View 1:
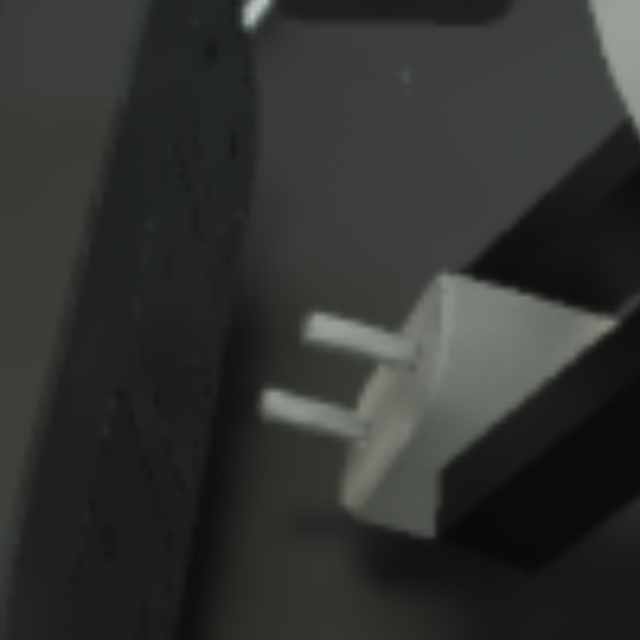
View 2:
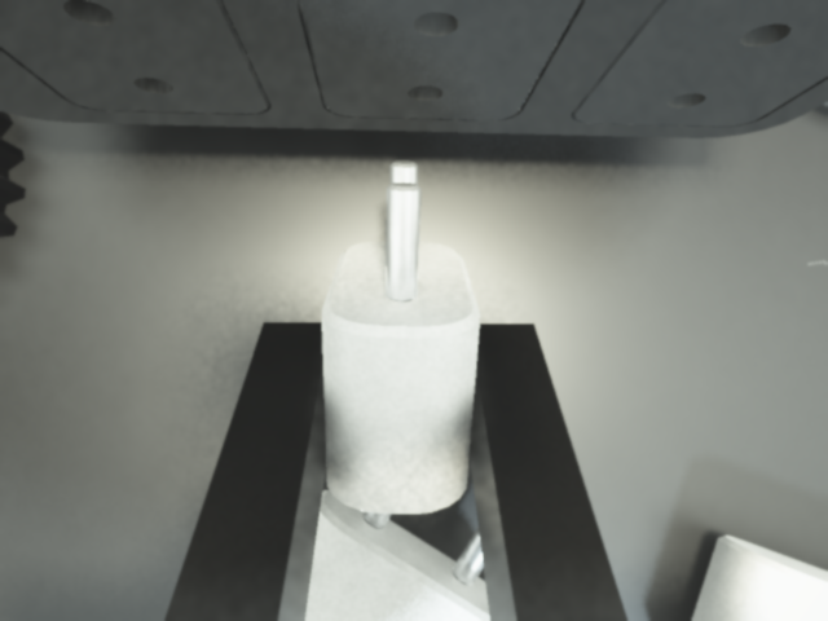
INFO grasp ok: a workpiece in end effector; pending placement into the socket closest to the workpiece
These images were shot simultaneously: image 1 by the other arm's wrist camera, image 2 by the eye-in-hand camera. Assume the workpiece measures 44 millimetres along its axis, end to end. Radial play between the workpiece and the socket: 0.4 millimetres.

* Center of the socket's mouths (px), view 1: [179, 317]
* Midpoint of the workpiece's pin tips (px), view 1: [281, 365]
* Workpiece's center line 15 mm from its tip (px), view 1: [387, 394]
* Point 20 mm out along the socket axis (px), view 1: [330, 316]
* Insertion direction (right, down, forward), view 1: [-1.00, 0.02, 0.04]
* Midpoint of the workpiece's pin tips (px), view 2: [404, 172]
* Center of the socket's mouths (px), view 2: [430, 63]
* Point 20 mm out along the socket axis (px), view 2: [429, 211]
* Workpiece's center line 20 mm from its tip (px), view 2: [401, 303]
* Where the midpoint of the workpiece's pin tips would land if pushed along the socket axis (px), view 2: [405, 83]
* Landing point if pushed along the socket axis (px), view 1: [184, 366]
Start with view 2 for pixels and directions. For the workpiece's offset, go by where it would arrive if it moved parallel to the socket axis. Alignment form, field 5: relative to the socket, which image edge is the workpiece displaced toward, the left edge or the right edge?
Left edge
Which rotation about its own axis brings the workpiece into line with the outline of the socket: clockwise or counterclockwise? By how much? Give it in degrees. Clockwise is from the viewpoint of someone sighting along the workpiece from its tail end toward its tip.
1° clockwise
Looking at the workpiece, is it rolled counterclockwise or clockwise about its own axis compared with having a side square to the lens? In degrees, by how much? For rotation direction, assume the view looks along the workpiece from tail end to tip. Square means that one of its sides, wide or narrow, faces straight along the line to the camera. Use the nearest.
0°
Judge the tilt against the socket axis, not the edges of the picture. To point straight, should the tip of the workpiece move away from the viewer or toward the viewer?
away
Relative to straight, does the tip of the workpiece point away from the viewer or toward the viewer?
toward
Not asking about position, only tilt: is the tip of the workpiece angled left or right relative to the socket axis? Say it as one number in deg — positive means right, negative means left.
1
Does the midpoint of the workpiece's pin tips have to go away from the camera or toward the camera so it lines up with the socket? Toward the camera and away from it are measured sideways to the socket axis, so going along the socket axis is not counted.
Toward
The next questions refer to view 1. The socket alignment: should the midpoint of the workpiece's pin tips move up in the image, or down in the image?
Up
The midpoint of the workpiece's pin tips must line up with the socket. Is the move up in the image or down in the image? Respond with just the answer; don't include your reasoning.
Up
